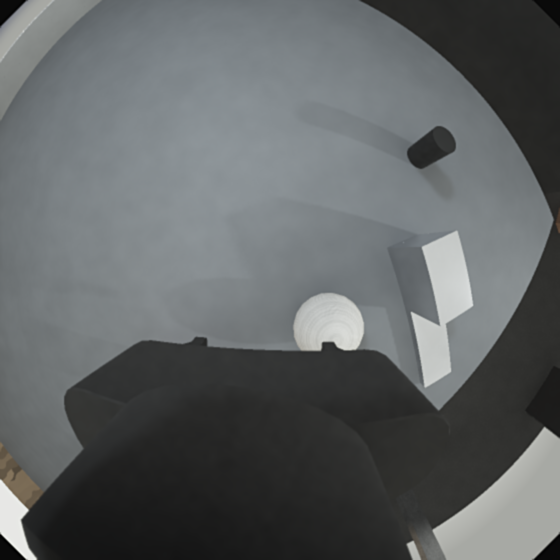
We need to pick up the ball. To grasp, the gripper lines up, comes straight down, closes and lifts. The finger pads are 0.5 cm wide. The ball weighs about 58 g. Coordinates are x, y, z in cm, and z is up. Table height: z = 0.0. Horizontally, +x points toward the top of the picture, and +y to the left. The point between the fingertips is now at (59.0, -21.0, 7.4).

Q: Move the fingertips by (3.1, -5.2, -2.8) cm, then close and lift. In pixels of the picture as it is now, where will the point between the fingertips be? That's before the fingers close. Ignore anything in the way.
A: (339, 289)

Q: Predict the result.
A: The fingers miss it, and close on air.

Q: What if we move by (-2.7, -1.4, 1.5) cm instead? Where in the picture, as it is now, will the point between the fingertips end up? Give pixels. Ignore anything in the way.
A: (285, 396)

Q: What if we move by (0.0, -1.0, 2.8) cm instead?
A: (279, 368)
